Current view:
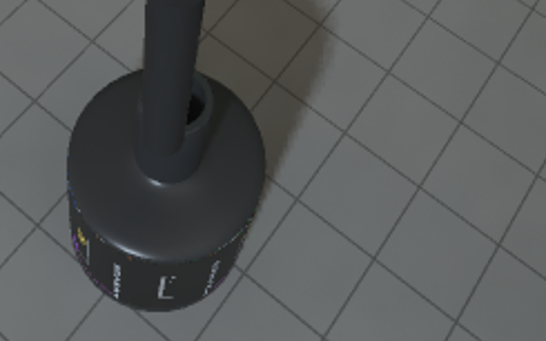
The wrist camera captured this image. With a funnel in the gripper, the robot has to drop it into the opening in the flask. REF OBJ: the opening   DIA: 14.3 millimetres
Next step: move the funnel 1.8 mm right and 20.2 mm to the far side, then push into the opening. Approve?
Not yet. Swing the funnel's back end 15° to the near side, pivoting on its bottom. Then make that move, and guide it straight in.

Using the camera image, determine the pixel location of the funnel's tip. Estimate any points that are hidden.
[162, 138]

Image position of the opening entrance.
[176, 98]

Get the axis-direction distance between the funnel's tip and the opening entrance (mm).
22.8

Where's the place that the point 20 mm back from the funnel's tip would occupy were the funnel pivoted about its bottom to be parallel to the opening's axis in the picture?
[168, 96]

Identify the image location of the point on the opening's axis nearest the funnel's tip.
[183, 53]

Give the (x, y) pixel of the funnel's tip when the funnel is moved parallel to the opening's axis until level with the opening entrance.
[156, 179]
